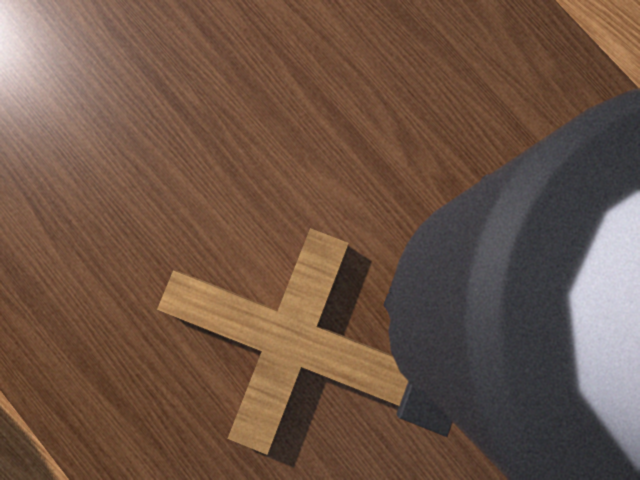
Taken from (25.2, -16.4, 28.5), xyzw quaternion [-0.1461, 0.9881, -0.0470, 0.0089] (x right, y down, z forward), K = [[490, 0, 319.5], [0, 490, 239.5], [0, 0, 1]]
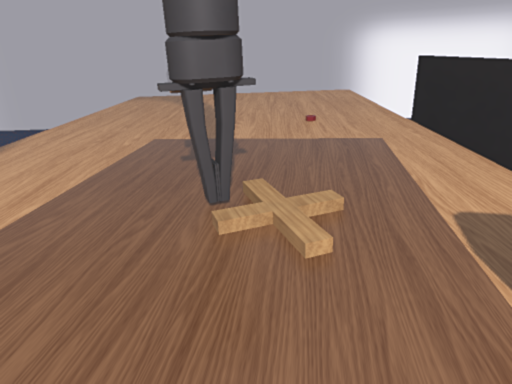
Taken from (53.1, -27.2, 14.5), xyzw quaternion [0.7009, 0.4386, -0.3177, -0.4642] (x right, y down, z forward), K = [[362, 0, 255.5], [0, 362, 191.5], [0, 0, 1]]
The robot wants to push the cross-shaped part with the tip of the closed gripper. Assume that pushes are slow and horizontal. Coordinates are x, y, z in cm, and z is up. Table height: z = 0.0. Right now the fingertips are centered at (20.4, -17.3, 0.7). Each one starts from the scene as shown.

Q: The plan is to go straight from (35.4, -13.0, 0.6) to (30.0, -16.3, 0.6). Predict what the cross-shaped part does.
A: It slides, and turns clockwise by about 20° (seen from above).

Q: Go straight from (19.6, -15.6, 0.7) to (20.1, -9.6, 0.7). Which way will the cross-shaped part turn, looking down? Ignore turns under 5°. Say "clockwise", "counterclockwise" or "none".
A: clockwise

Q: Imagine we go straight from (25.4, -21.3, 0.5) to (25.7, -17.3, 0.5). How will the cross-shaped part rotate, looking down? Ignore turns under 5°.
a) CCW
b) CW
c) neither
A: c
